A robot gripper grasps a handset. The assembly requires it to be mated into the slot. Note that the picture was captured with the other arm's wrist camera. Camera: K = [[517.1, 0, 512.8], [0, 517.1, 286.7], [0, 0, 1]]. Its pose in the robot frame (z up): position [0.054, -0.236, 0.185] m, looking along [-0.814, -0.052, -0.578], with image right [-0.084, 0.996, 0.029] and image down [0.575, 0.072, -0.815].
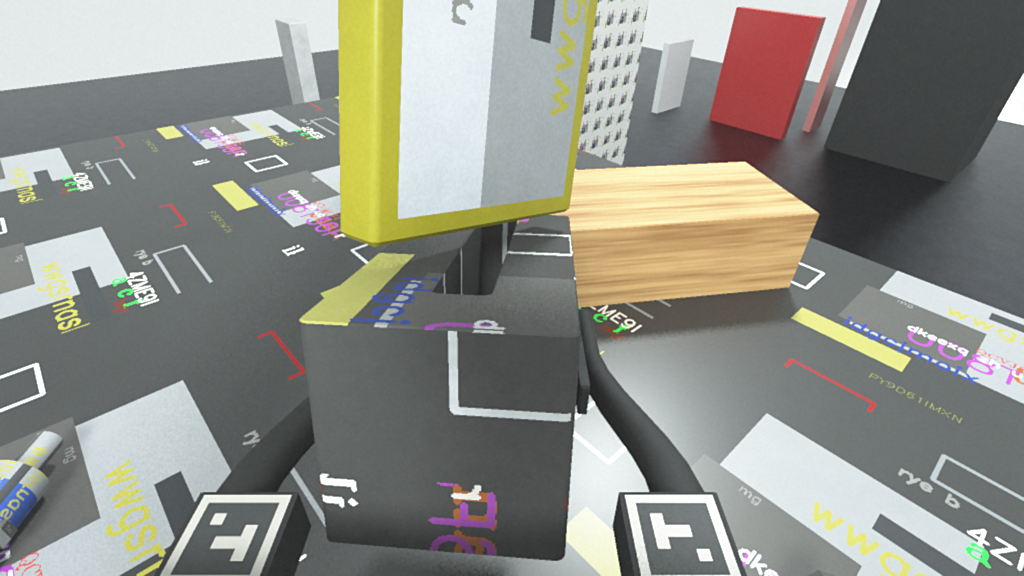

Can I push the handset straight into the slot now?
Not yet. Swing the handset's back end 4.5 degrees to the left, pivoting on its leading end. Twist it 32.6 degrees anticlockwise, as seen from its back end. Move the handset 2.1 mm to the right and 4.0 mm away from the viewer. Then push it straight in.
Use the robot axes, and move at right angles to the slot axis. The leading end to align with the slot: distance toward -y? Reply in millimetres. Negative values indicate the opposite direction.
-1.5
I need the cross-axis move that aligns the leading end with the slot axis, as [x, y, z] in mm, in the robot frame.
[-4.1, 1.5, -1.1]
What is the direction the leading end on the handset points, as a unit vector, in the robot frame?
[0.27, -0.05, -0.96]
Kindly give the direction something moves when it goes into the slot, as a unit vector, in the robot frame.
[0.27, 0.03, -0.96]
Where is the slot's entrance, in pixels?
(485, 246)
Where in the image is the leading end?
(476, 221)
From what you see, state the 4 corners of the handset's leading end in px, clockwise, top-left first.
(346, 236), (540, 205), (565, 211), (374, 247)
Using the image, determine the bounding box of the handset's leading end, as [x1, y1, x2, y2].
[346, 205, 565, 247]
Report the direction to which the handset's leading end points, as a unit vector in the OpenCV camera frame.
[-0.10, 0.94, 0.33]
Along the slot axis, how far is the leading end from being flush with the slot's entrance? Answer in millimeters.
7.0 mm
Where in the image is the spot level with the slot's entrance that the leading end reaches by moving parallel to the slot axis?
(476, 250)
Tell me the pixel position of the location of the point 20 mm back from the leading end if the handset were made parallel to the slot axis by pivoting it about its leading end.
(476, 133)
